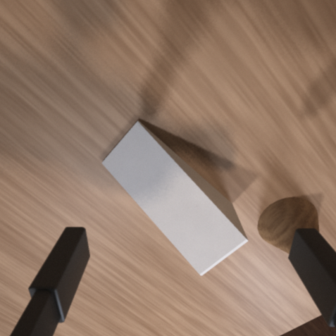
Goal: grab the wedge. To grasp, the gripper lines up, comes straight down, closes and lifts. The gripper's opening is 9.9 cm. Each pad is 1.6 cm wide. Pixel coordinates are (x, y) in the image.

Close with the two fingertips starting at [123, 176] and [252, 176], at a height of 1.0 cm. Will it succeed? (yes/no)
no
